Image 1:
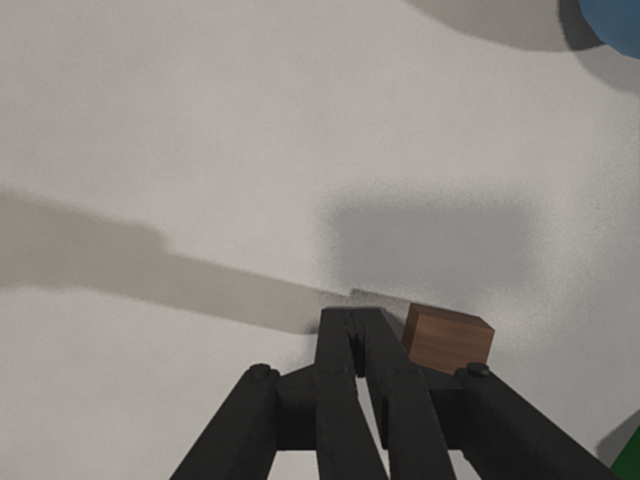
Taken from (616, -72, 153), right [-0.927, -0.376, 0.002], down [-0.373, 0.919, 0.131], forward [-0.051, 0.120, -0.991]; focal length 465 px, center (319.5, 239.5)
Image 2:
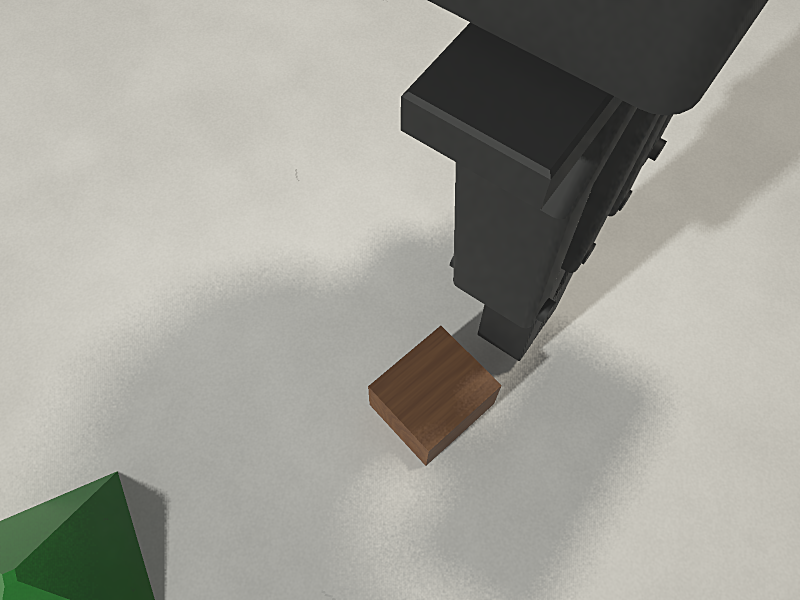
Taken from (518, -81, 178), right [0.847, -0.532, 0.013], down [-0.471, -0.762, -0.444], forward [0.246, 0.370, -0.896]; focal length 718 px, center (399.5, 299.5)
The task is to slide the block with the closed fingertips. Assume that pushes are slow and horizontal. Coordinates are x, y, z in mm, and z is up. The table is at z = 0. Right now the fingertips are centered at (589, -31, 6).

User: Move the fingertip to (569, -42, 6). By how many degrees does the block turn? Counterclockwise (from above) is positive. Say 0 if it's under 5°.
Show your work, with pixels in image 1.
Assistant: The push goes from (350, 327) to (419, 320).
In image 1, it goes mostly right.
The center of mass is at (443, 346).
The push's line passes above the center of mass.
Pushing right, above the center of mass, turns it clockwise.
Answer: -13

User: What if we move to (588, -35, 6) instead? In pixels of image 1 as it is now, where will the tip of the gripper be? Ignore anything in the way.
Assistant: (357, 318)

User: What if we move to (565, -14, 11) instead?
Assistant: (397, 406)

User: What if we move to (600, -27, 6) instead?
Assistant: (312, 326)
